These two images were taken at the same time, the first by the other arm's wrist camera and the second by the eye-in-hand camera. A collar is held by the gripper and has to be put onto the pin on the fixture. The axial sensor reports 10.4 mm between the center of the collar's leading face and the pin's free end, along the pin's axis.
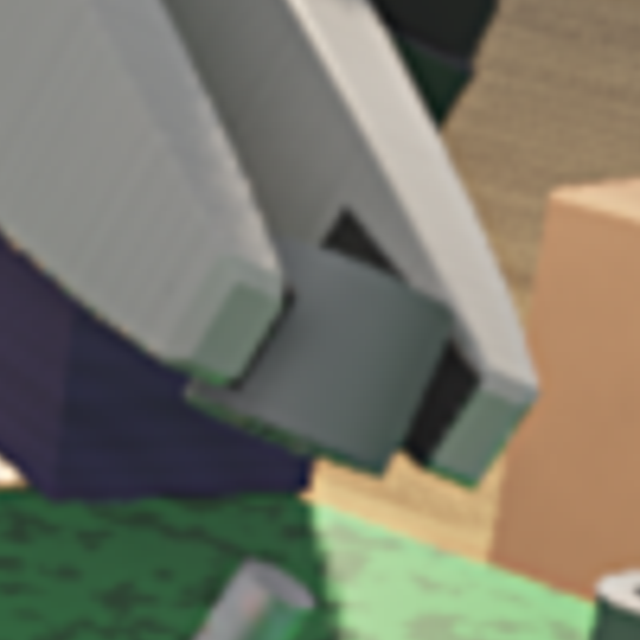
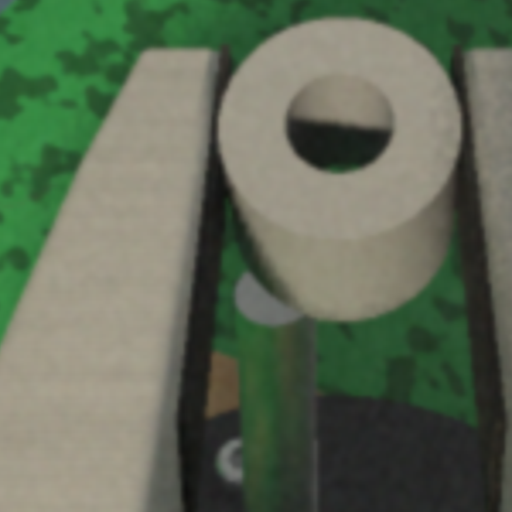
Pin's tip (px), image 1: [278, 584]
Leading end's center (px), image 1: [284, 439]
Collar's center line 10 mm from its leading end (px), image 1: [336, 318]
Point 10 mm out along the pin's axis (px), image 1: [346, 479]
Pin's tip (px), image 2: [274, 292]
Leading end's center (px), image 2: [343, 211]
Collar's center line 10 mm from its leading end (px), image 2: [340, 147]
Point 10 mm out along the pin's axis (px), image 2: [272, 197]
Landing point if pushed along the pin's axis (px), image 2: [343, 311]
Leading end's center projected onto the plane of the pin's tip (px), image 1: [214, 550]

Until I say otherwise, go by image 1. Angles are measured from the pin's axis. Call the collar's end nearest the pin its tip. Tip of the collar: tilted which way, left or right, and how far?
9.0° to the right

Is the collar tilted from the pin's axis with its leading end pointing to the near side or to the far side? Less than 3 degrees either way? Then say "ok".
Near side

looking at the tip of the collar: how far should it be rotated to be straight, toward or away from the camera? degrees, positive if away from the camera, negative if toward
+18.4°

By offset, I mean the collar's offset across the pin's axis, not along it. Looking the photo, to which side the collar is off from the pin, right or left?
Left

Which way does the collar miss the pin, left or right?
left
